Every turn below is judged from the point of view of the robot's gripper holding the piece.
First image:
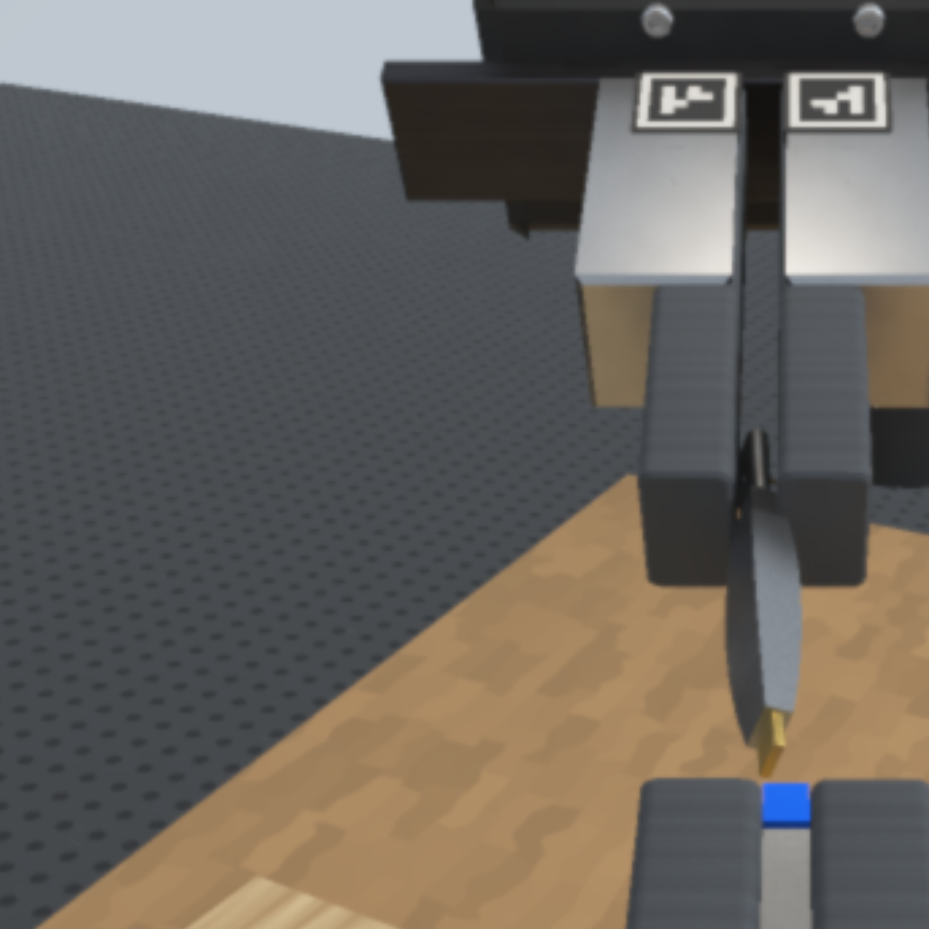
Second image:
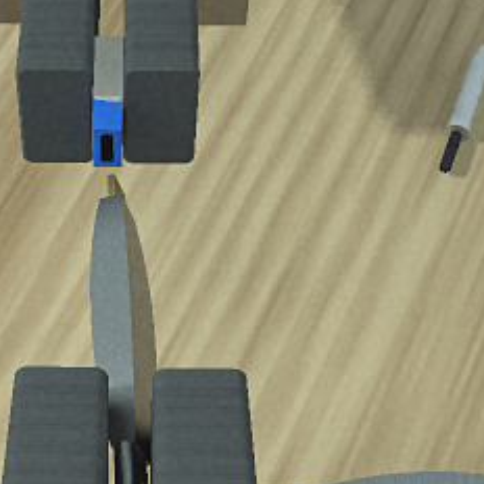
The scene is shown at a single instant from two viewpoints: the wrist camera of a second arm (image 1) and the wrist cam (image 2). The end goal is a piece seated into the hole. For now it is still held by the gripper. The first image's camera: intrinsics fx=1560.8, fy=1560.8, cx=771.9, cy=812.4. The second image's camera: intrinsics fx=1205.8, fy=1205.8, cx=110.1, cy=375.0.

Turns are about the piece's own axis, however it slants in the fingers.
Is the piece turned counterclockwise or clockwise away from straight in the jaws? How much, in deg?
Counterclockwise, 19.9°

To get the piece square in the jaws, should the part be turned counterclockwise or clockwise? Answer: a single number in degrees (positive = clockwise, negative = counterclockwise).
19.9
